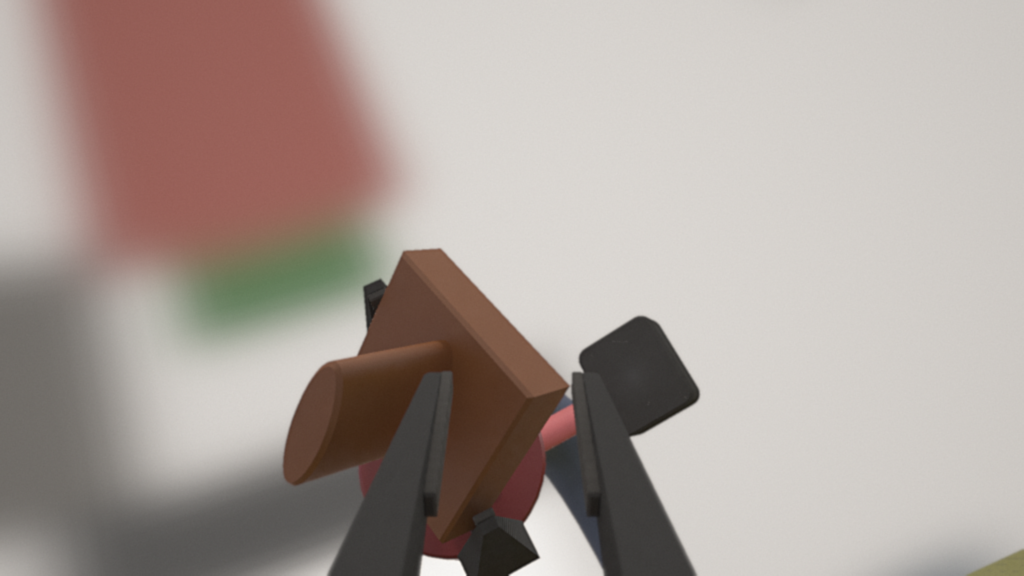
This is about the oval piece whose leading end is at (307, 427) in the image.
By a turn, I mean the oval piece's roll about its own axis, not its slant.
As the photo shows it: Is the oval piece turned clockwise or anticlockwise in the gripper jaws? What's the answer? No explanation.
Anticlockwise
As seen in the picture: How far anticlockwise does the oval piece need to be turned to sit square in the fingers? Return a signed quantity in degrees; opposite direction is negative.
-17
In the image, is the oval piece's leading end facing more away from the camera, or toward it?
Toward
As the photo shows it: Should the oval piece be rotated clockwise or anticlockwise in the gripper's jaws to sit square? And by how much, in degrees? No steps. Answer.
17° clockwise
